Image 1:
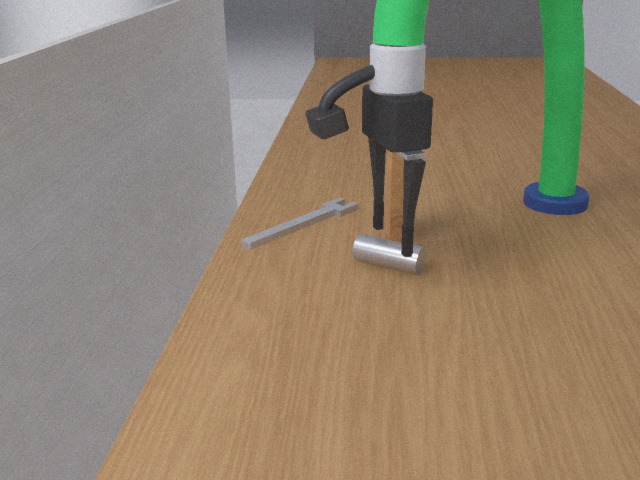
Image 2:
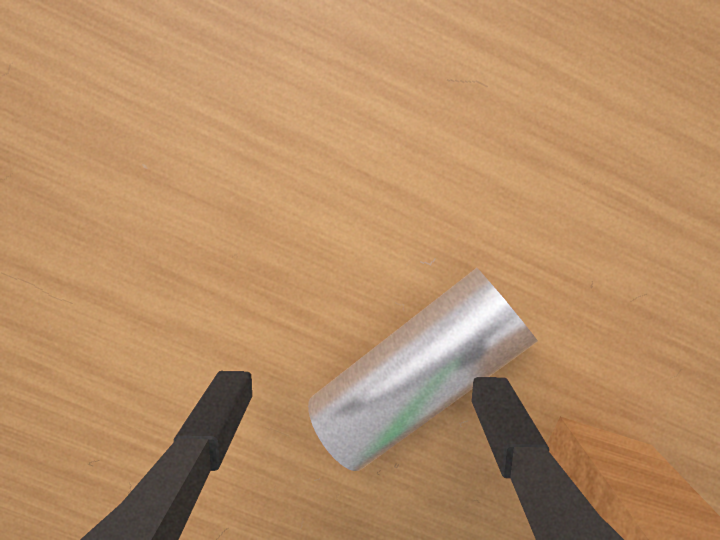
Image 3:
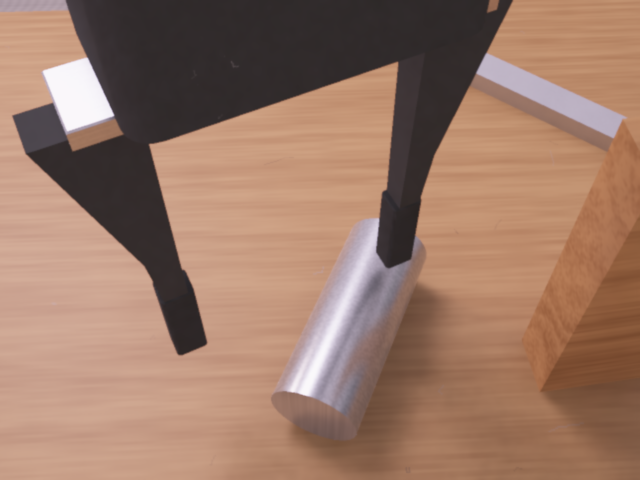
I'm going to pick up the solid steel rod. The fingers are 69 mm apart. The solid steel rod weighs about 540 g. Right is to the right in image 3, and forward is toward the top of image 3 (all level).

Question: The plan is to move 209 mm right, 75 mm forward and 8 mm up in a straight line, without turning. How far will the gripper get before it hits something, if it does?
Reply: All the way
